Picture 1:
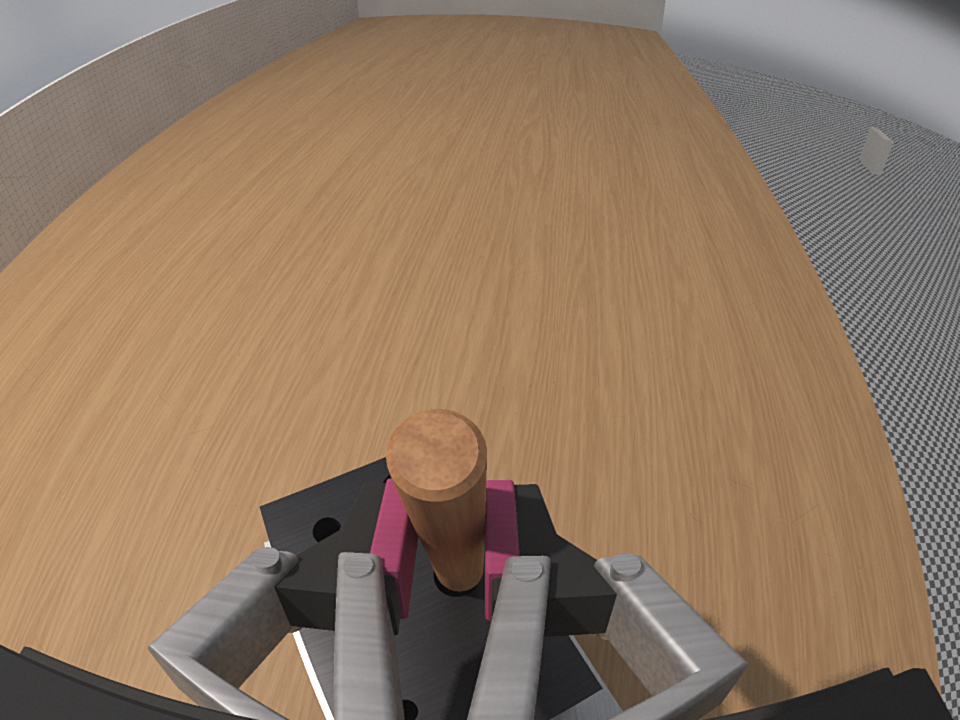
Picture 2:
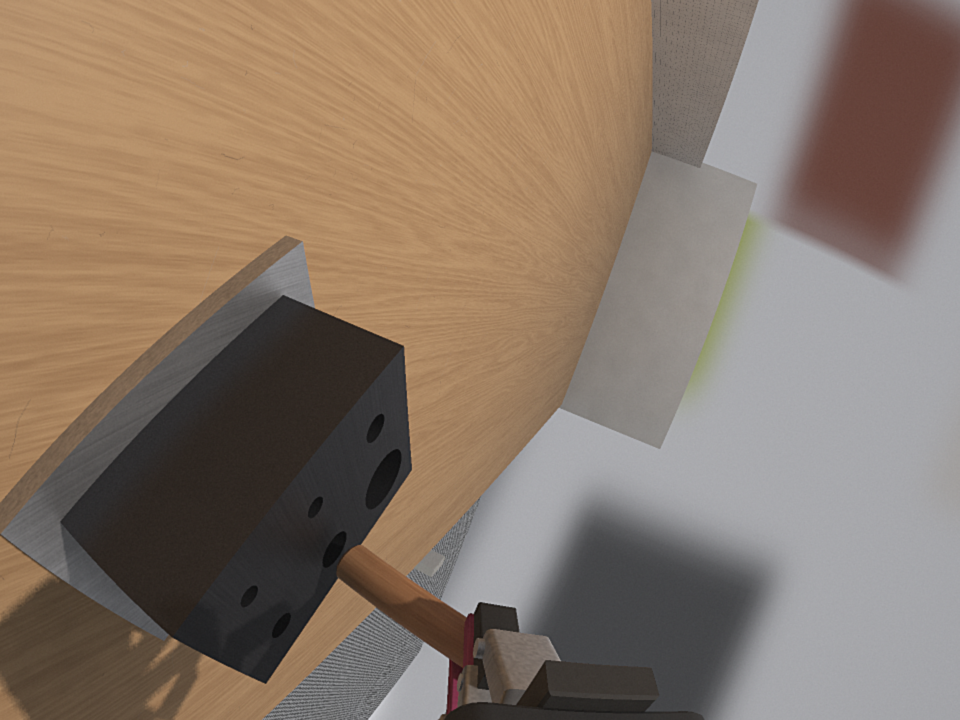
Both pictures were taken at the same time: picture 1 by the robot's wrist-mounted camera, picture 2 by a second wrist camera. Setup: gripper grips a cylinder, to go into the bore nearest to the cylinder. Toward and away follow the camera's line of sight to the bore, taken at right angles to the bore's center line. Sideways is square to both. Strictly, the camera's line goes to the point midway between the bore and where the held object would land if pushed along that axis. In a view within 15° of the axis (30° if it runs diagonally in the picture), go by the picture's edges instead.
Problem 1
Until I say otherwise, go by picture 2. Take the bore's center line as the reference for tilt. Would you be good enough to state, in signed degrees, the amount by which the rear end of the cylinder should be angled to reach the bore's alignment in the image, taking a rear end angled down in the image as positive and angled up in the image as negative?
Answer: -7°
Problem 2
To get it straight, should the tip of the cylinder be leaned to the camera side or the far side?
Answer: Lean it 6° to the camera side.
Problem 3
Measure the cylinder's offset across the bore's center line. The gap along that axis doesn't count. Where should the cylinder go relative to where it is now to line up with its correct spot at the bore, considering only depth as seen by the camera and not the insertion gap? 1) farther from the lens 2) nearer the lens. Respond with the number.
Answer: 2
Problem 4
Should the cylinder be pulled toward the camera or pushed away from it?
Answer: pulled
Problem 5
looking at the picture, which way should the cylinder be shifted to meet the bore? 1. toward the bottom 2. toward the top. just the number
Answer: 2
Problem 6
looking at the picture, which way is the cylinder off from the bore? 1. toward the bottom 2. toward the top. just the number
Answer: 1
